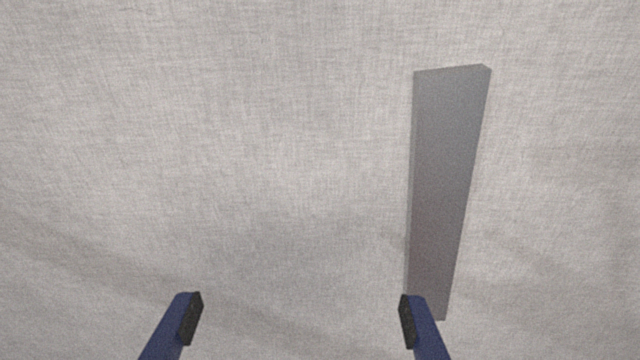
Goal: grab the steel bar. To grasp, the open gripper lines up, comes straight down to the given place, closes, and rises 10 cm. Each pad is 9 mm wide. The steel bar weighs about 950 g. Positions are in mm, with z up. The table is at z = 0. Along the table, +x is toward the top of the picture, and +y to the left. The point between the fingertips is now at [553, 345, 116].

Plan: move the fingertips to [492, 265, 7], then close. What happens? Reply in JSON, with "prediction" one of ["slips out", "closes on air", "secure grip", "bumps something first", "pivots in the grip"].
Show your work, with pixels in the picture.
Open fingertips: [369, 224] and [463, 226]
Their height above the table: 7 mm
Way in: clear.
The fingers overlap it by 7 mm from their tips.
Width at the pads: 39 mm
Once gripped, the pads press on it about 5° from head-on.
Weight: about 950 g
Center of mass: [433, 226], 1 mm horizontally from the middle of where it's gripped
The pads can hold that.
Answer: {"prediction": "secure grip"}
